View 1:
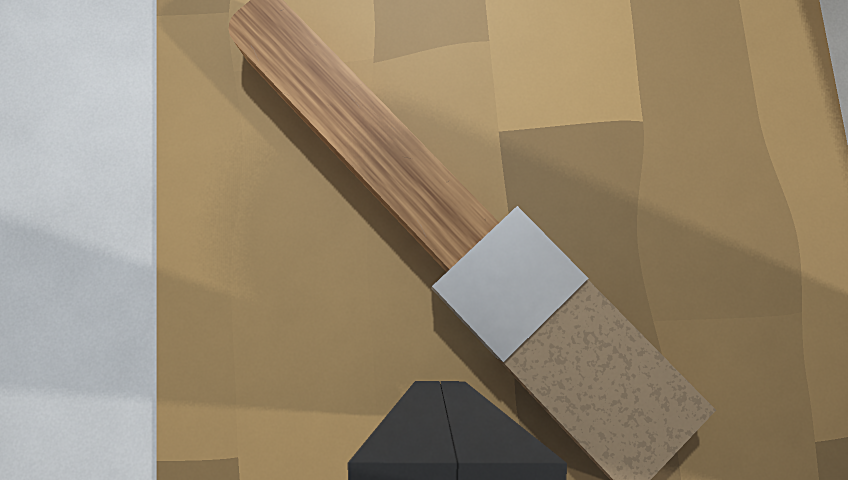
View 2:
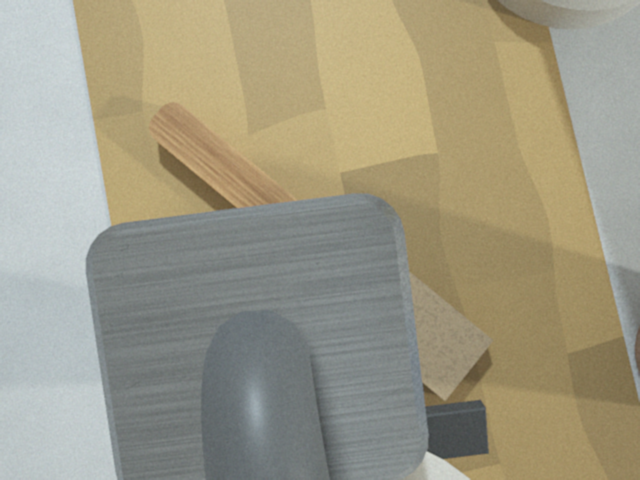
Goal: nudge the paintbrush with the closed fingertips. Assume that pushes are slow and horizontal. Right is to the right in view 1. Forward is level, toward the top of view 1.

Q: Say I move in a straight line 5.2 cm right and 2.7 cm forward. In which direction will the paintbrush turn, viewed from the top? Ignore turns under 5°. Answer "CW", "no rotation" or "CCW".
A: CCW
